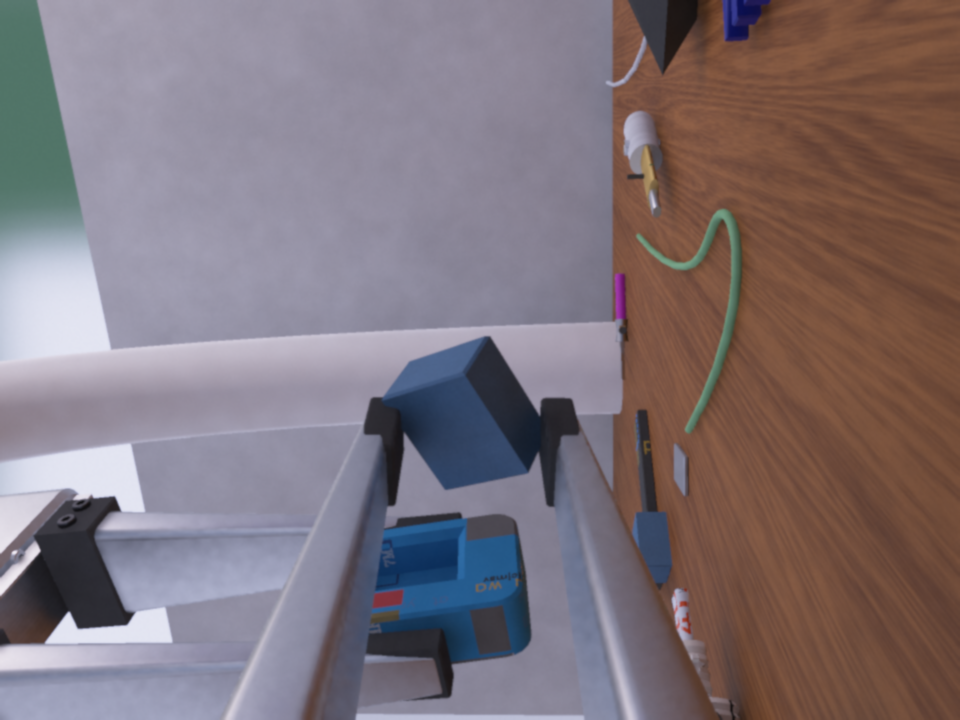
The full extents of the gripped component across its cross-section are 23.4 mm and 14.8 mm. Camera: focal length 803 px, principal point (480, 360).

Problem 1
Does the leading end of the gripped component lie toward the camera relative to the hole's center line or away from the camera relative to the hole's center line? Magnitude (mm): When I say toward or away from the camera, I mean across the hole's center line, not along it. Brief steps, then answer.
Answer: Leading end at (497, 461), hole at (406, 559)
Gap along the axis ≈ 26.0 mm
Pushed straight in, it lands at (514, 553)
Its miss has a component of 19.2 px toward the camera
Scale that way ≈ 2.51 px/mm
Offset = 19.2 / 2.51 = 7.6 mm
Answer: Toward, 7.6 mm
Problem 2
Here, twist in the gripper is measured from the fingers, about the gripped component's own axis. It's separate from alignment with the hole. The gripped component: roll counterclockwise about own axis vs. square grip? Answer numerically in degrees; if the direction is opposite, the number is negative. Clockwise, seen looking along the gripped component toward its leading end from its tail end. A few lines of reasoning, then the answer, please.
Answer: Across its leading end, its midline runs from (460, 470) to (537, 453)
Square in the fingers, that would run from (456, 482) to (540, 440)
So it's rolled about 25° clockwise
Answer: -25
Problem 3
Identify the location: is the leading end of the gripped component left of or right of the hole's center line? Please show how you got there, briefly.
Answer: Leading end at (497, 461), hole at (406, 559)
Gap along the axis ≈ 26.0 mm
Pushed straight in, it lands at (514, 553)
Its miss has a component of 107.2 px right
Scale that way ≈ 4.09 px/mm
Offset = 107.2 / 4.09 = 26.2 mm
Answer: Right
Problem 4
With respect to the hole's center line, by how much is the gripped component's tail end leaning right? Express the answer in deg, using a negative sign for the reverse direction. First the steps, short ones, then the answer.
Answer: Leading end at (497, 461)
20 mm back along its center line: (452, 394)
If it were straight, that would be at (483, 384)
The difference has a component of 31.4 px left
At about 4.54 px/mm, that's 31.4 / 4.54 = 6.9 mm
Its tail end leans asin(6.9 / 20) = 20° that way, so its leading end points right
Answer: -20
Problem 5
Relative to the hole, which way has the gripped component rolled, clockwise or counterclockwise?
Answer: Clockwise
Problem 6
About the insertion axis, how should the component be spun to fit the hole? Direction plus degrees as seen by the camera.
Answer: CCW 25°
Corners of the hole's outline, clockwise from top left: (360, 545), (457, 531), (456, 574), (351, 589)
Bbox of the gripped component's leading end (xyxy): [449, 433, 546, 489]
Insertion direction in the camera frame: [0.17, 0.90, 0.40]
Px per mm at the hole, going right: 4.1
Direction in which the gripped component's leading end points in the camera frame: [0.50, 0.79, 0.36]
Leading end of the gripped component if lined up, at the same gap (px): (383, 471)
